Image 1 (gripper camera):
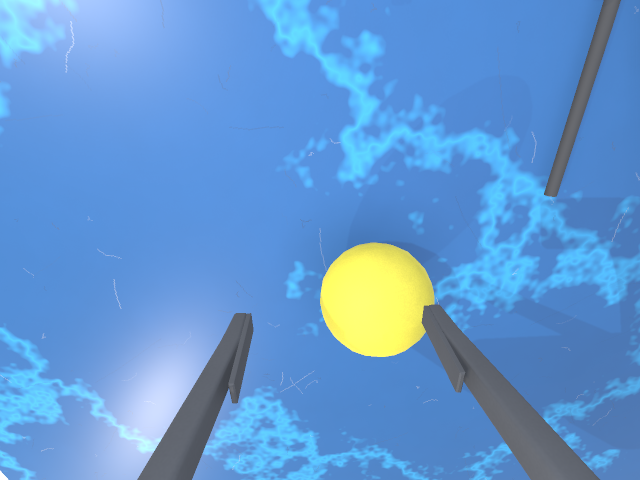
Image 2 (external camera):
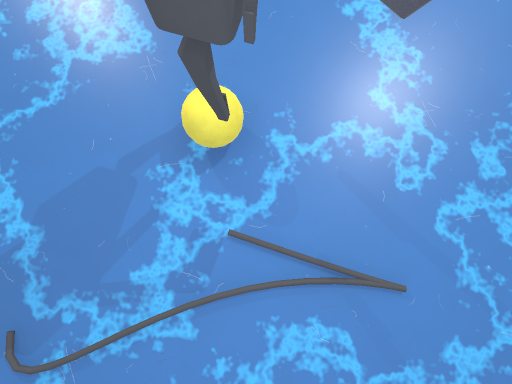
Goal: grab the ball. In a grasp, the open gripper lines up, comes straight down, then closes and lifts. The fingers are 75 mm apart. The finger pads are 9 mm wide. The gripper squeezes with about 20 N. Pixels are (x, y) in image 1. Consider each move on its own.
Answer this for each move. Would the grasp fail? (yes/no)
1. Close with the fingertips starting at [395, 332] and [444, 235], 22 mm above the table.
yes
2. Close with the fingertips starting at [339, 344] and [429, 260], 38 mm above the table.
no
